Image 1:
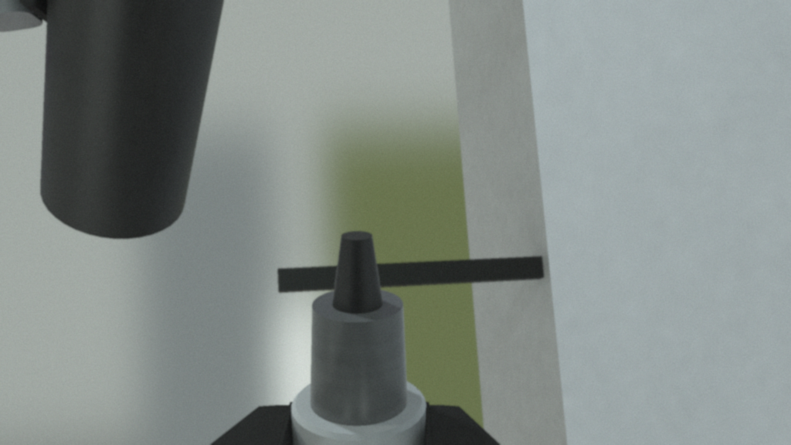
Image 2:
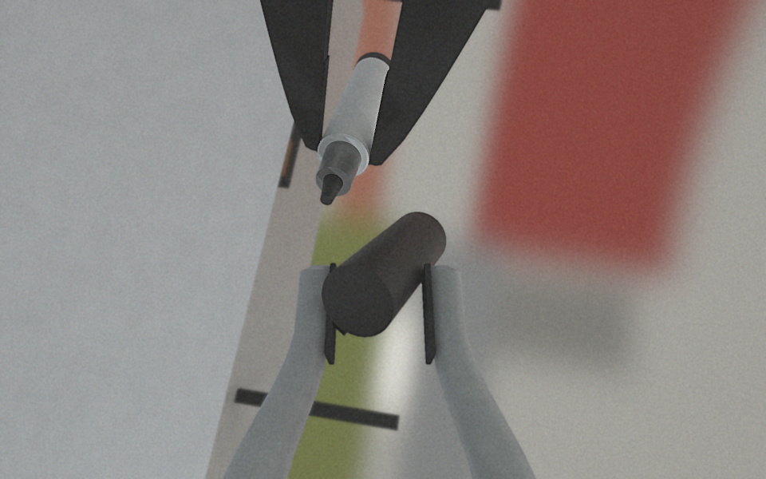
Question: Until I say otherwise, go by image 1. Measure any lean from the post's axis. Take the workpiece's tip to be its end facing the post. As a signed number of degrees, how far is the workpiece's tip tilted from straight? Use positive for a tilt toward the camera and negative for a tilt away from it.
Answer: -25.5°

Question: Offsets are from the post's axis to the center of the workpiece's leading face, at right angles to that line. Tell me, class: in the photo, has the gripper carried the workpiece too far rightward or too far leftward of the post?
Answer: It has carried it too far leftward.

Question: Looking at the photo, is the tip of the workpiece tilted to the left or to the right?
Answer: To the left.

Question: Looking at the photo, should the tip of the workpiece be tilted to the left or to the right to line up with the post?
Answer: To the right.

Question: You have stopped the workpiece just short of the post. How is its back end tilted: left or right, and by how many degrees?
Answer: Right, 13.1°

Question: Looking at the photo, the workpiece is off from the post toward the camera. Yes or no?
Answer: No

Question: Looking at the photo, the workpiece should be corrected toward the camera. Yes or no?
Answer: Yes

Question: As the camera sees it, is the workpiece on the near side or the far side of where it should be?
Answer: the far side
